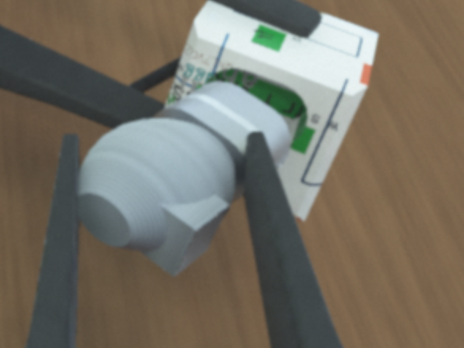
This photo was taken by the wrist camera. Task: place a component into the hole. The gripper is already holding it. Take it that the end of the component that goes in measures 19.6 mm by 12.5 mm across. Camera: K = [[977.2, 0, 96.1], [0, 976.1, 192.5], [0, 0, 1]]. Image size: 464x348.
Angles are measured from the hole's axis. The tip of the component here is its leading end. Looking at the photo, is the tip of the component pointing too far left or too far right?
It's pointing too far right.

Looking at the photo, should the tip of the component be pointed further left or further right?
It should be pointed further left.

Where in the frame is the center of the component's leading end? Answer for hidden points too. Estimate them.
[242, 125]

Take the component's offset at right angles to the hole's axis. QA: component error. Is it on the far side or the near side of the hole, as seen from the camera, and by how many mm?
Near side, 3 mm

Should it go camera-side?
No.

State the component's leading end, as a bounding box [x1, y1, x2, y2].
[198, 82, 290, 168]

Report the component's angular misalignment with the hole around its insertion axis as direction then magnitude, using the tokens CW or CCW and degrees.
CW 4

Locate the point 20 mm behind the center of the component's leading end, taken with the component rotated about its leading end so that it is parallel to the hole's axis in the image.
[219, 177]

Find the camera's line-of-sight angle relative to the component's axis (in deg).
35

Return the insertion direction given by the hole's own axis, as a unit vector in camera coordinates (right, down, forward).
[0.31, -0.47, 0.83]

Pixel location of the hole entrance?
[253, 108]

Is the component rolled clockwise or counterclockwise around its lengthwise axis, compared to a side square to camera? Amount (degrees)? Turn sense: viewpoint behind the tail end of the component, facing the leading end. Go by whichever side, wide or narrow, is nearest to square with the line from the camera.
26° counterclockwise

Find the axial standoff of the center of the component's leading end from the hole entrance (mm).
15

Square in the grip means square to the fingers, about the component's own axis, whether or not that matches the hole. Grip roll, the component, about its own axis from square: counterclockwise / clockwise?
Clockwise
